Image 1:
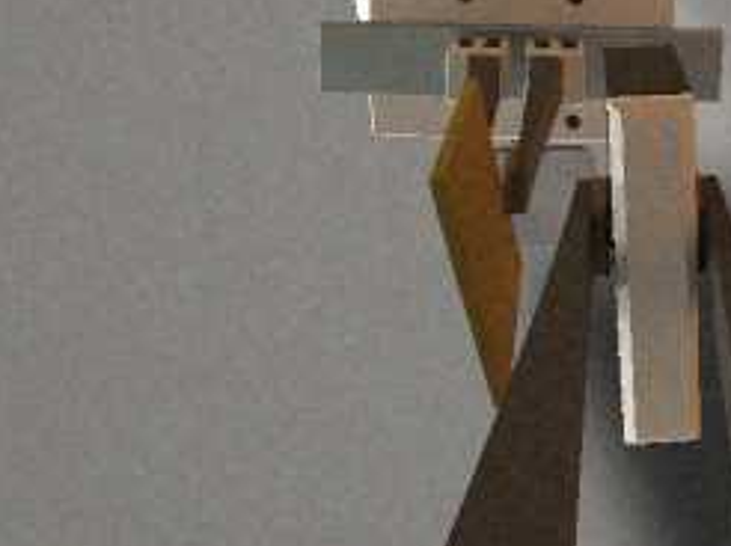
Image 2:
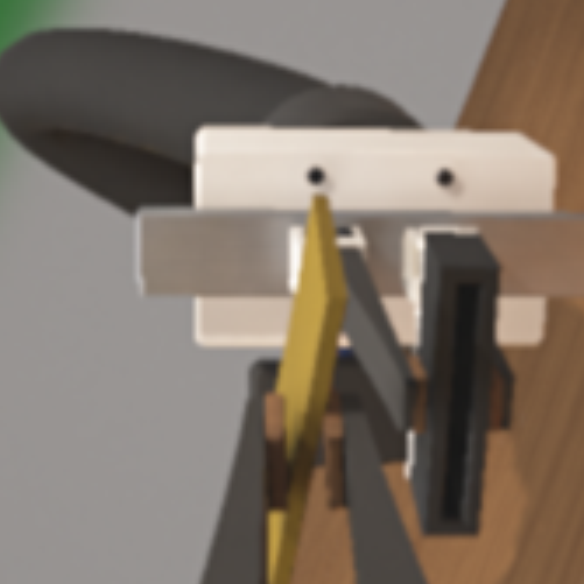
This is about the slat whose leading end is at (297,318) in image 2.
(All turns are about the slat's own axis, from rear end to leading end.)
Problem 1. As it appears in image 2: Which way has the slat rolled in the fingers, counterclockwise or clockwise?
clockwise
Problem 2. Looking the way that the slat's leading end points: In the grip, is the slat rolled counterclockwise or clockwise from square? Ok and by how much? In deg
13 degrees clockwise
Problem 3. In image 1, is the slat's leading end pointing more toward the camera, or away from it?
toward
